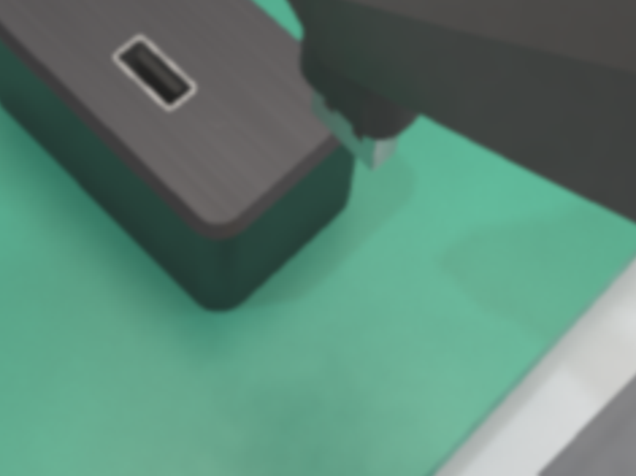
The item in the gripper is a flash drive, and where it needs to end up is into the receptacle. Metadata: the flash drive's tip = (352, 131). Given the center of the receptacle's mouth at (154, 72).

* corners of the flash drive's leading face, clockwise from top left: (309, 110), (334, 90), (396, 152), (371, 172)
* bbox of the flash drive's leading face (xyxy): [309, 90, 396, 172]
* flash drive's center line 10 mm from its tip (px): (358, 93)
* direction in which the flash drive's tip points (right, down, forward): [-0.08, 0.55, 0.83]
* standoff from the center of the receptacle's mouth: 29.5 mm
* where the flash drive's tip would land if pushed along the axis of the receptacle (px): (338, 223)
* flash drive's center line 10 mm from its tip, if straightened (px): (358, 93)
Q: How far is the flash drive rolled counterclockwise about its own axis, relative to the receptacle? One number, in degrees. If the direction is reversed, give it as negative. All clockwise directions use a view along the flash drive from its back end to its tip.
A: -3
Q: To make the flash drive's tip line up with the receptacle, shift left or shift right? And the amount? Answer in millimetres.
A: left, 28.3 mm
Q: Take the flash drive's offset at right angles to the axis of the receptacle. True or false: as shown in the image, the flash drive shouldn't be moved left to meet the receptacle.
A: False
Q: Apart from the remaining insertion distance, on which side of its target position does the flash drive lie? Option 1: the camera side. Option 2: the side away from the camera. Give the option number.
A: 1
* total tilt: 0 degrees
